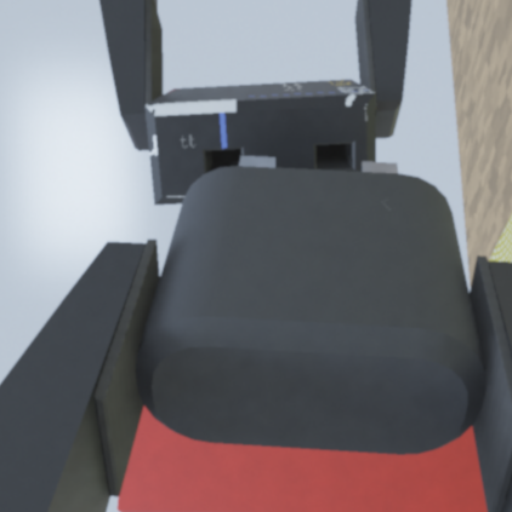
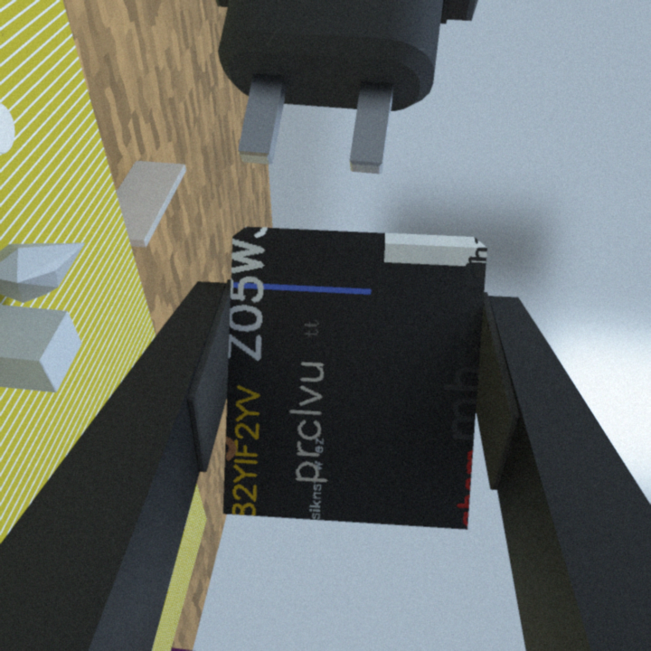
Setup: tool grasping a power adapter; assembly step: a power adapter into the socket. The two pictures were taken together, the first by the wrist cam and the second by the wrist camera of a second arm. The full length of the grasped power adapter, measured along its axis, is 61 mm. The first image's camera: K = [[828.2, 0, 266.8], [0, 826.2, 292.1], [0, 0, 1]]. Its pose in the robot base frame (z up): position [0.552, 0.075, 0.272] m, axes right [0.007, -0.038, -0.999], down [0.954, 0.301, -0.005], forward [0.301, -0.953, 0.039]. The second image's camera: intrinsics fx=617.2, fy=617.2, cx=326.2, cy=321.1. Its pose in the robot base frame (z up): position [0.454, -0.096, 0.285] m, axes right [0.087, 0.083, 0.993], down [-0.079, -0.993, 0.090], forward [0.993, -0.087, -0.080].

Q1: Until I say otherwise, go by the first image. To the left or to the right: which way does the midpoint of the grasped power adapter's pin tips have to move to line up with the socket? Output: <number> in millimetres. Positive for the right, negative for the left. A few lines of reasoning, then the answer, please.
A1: Leading end at [318, 167], socket at [279, 159]
Gap along the axis ≈ 13.2 mm
Pushed straight in, it lands at [314, 157]
Its miss has a component of 35.5 px to the right
Scale that way ≈ 5.04 px/mm
Offset = 35.5 / 5.04 = 7.0 mm
Answer: -7.0
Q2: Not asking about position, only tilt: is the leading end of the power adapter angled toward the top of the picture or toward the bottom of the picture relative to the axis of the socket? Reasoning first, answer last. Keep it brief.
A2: Leading end at [318, 167]
50 mm back along its center line: [310, 344]
If it were straight, that would be at [340, 230]
The difference has a component of 120.5 px toward the bottom of the picture
At about 7.32 px/mm, that's 120.5 / 7.32 = 16.5 mm
Its rear end leans asin(16.5 / 50) = 19° that way, so its leading end points toward the top of the picture
Answer: Up
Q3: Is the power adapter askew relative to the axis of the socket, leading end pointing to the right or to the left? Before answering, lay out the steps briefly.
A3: Leading end at [318, 167]
50 mm back along its center line: [310, 344]
If it were straight, that would be at [340, 230]
The difference has a component of 25.7 px to the left
At about 7.68 px/mm, that's 25.7 / 7.68 = 3.3 mm
Its rear end leans asin(3.3 / 50) = 4° that way, so its leading end points to the right
Answer: Right
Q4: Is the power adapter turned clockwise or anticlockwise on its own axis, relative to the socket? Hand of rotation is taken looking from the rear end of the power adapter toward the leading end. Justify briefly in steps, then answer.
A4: Across its leading end, its midline runs from [241, 164] to [395, 171]
Matched to the socket, that would run from [241, 169] to [396, 166]
So it's rolled about 5° clockwise
Answer: Clockwise
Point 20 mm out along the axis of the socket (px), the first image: [280, 176]
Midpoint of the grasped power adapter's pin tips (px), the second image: [309, 164]
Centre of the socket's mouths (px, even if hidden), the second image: [342, 234]
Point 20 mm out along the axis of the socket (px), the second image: [347, 130]
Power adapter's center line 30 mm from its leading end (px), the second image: [331, 34]
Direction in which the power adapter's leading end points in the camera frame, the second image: [-0.14, 0.96, -0.24]
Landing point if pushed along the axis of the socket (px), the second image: [306, 232]
